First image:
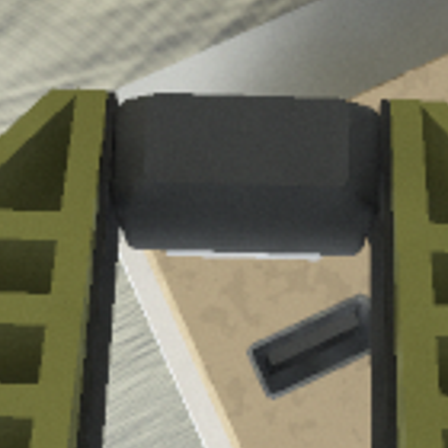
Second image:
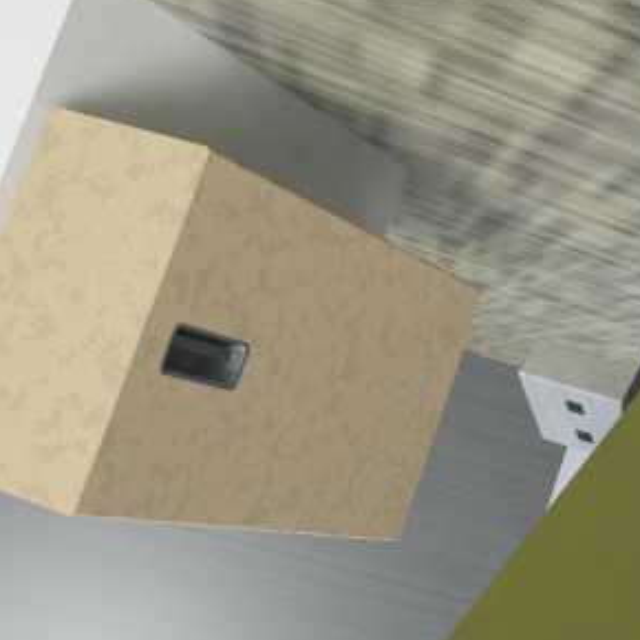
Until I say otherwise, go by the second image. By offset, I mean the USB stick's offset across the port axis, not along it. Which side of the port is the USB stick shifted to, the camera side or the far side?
The camera side, 4.8 mm.
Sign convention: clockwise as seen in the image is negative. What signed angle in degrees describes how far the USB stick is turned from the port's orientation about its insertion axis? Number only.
-27
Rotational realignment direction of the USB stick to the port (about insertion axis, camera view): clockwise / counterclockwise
counterclockwise
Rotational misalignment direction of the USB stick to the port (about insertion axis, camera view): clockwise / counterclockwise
clockwise
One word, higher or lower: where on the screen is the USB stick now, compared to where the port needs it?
higher
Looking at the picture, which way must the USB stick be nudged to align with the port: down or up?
Down
